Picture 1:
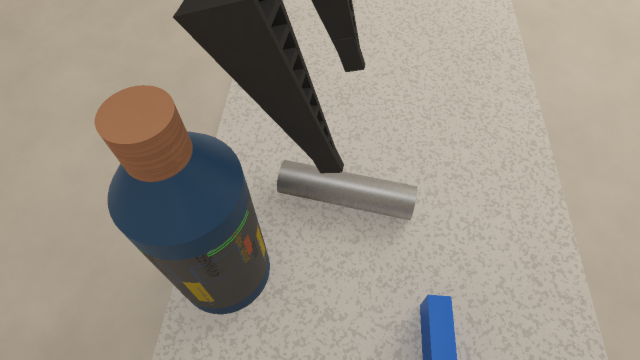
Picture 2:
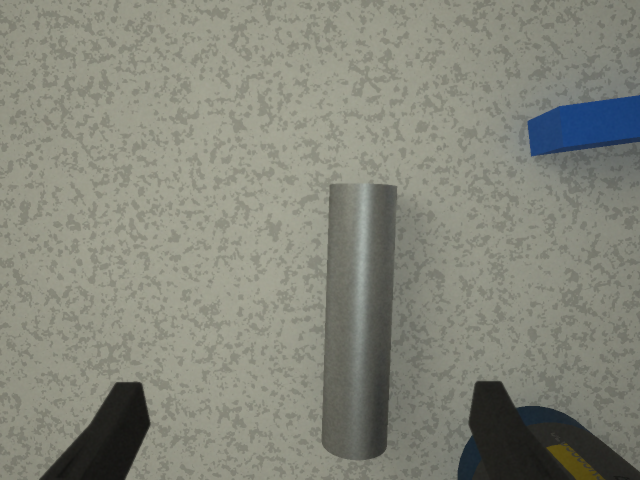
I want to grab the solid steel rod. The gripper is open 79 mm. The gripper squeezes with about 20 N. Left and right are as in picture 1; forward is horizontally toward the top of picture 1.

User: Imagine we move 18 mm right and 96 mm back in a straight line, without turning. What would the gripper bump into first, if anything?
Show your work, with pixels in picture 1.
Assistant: Path of the gripper's tip: (344, 114) to (387, 257)
Height above the table: 76 mm to 76 mm
Nothing is in the way.
Answer: Nothing
